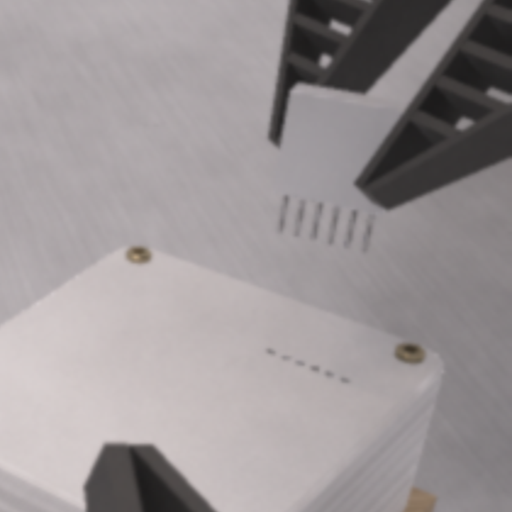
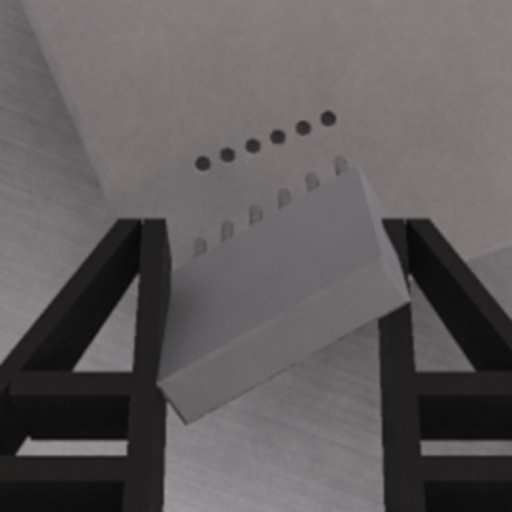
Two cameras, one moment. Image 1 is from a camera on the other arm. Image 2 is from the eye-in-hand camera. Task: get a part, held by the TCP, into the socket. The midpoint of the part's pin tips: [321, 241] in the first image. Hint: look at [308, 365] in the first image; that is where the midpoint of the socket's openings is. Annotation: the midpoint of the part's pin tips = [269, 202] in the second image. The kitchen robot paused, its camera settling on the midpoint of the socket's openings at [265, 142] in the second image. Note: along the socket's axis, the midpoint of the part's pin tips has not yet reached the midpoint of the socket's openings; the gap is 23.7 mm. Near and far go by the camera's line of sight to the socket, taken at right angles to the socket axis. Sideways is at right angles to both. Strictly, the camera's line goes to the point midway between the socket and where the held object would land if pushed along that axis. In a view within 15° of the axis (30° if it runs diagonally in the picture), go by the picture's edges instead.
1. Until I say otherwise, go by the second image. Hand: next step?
Turn the part 10.9 deg clockwise, as seen from its back end. Move the part 3 mm to the far side. Then guide it straight in.
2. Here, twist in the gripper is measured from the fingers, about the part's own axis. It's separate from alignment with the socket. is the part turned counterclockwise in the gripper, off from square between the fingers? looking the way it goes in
yes
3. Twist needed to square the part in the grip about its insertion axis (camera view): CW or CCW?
CW
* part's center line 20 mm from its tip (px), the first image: [346, 119]
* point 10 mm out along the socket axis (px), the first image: [319, 313]
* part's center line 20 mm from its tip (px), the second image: [279, 318]
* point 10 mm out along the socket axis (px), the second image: [265, 177]
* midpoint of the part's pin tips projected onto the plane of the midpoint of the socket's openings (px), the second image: [267, 115]
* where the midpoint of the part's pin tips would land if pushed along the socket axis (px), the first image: [294, 368]
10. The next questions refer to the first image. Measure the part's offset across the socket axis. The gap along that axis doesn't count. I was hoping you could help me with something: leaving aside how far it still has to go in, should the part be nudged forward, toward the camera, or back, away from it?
back
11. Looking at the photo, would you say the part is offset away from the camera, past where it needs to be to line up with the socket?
No
